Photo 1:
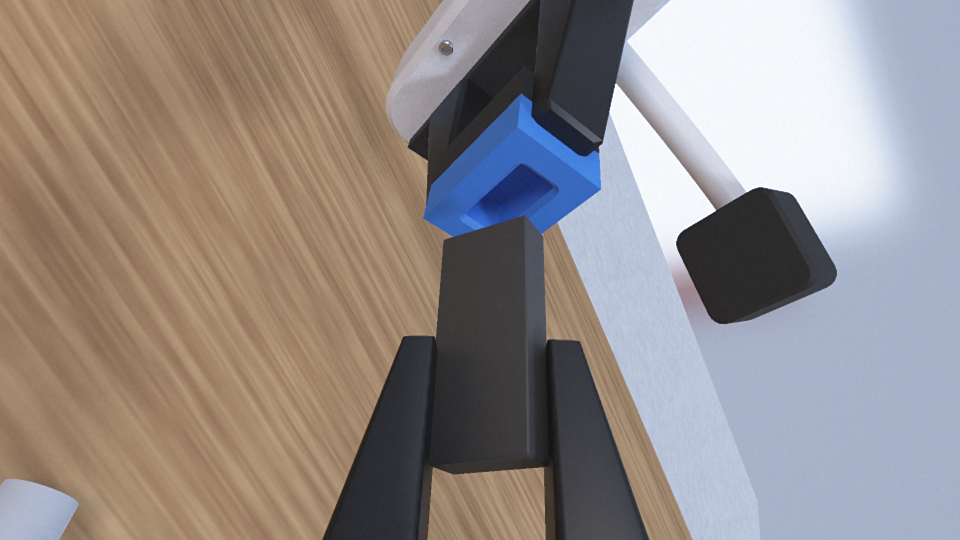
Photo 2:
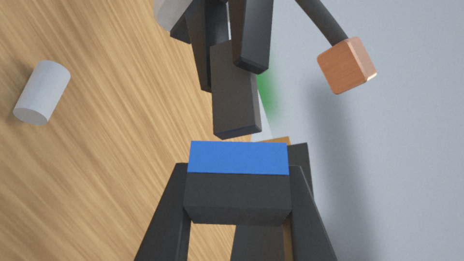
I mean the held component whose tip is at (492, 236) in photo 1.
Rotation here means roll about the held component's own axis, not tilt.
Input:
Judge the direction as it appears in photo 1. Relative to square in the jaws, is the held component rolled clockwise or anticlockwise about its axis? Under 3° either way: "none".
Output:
anticlockwise
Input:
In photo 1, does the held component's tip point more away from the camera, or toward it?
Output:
away
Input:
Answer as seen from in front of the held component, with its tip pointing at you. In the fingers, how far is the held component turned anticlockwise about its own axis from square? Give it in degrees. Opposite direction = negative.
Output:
-29
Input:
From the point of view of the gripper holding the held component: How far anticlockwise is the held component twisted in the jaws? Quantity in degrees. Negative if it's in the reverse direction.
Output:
29
